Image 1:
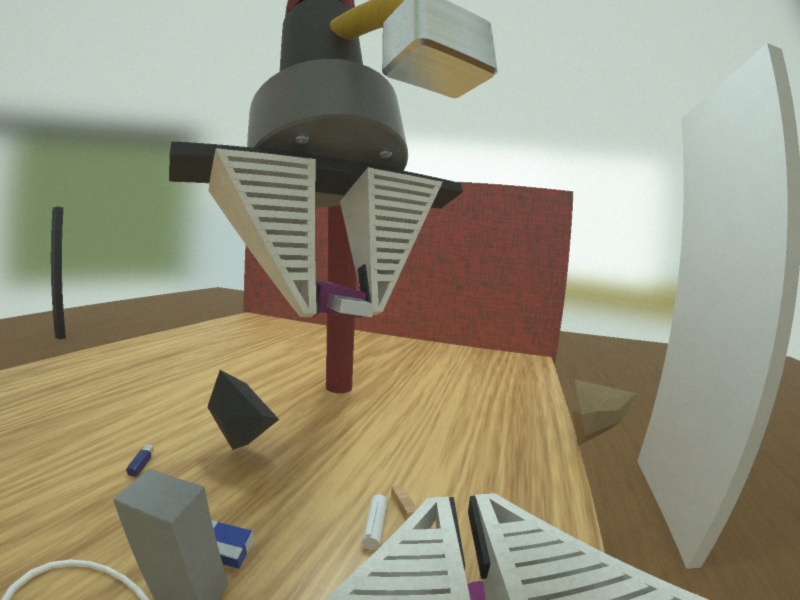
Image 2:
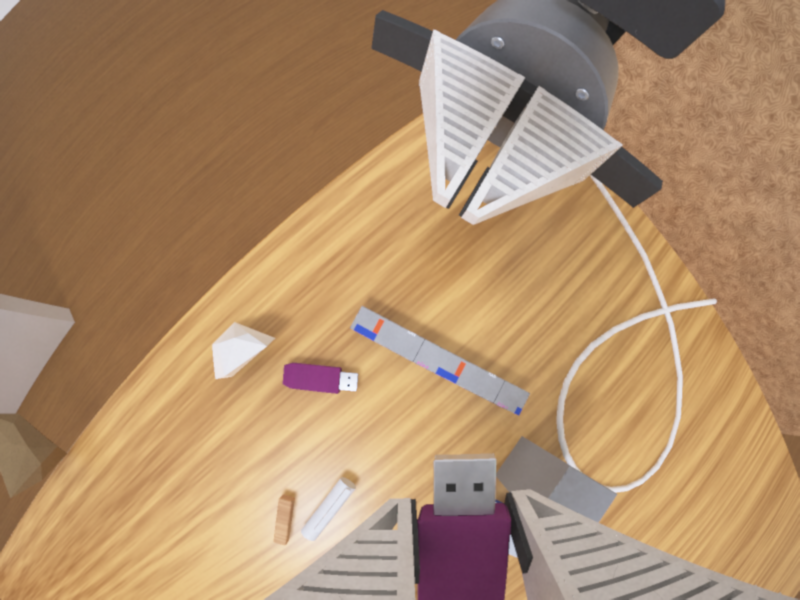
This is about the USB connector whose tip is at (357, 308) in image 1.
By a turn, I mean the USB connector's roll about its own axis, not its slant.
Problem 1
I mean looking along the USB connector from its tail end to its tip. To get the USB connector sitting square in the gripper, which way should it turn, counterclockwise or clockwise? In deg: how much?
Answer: 9° clockwise
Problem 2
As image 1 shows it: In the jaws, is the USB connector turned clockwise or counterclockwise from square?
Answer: clockwise
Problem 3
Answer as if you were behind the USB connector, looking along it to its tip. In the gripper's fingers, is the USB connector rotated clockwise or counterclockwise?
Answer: counterclockwise
